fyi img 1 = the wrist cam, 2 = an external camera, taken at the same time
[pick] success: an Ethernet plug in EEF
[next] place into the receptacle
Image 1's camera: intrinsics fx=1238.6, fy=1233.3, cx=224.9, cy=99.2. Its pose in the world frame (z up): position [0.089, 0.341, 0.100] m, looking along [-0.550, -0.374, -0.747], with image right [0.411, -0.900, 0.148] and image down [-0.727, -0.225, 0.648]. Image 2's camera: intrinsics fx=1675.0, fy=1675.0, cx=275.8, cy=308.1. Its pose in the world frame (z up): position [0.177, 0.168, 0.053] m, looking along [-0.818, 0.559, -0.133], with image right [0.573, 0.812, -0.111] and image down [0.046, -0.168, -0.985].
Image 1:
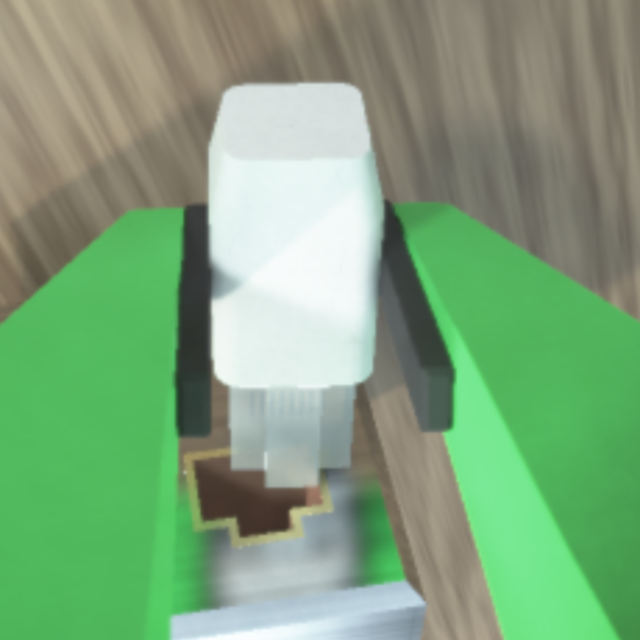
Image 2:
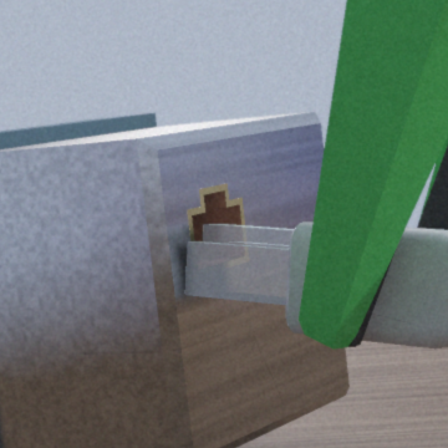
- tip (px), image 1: [288, 443]
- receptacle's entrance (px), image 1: [257, 482]
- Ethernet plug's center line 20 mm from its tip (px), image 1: [291, 297]
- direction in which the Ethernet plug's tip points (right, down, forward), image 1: [0.02, 0.83, 0.56]
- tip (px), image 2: [210, 267]
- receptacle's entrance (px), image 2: [219, 236]
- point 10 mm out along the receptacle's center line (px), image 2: [286, 232]
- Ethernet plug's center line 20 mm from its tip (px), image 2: [350, 280]
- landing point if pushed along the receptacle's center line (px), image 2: [206, 267]
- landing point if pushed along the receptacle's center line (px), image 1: [288, 446]

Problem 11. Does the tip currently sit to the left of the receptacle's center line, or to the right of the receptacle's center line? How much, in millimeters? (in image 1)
3.1 mm right

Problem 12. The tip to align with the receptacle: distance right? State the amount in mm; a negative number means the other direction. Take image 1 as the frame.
-3.1

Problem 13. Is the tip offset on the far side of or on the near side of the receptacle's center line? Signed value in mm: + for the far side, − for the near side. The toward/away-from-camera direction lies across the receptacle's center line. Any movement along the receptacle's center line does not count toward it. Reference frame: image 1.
4.1

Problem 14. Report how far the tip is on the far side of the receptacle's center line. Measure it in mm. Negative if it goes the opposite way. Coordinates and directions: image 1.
4.1

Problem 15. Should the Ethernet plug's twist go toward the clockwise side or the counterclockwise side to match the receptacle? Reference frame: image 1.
counterclockwise

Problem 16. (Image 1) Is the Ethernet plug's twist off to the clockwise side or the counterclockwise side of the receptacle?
clockwise

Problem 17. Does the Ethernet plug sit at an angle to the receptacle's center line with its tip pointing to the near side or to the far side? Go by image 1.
near side

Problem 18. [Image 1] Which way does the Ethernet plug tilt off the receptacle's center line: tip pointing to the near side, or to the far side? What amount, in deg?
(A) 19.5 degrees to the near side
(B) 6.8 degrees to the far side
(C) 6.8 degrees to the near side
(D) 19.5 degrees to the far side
C
